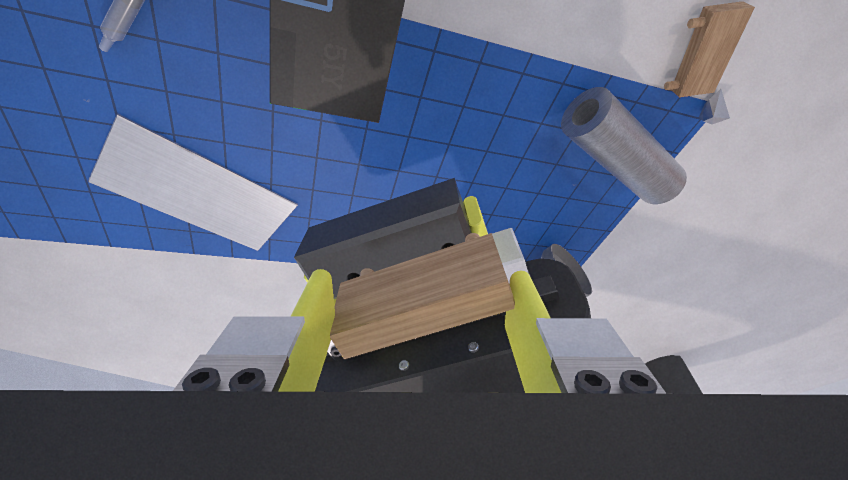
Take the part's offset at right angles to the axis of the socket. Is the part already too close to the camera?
Yes

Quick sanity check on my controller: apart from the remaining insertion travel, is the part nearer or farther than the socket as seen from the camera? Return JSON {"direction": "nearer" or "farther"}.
{"direction": "nearer"}

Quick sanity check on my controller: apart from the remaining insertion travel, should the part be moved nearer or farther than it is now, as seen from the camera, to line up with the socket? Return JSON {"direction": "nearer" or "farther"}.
{"direction": "farther"}

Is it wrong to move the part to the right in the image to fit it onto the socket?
Yes

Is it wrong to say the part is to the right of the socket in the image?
No

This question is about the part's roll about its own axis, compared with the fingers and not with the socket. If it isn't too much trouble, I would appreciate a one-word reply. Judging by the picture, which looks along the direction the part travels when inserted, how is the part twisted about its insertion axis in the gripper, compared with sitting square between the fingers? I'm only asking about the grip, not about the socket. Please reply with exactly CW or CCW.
CCW

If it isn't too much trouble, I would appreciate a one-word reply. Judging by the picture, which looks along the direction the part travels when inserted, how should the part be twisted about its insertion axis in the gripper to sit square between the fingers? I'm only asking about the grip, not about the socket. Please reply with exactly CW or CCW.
CW

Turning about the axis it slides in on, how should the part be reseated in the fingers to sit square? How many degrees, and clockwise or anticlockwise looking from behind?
21.2 degrees clockwise
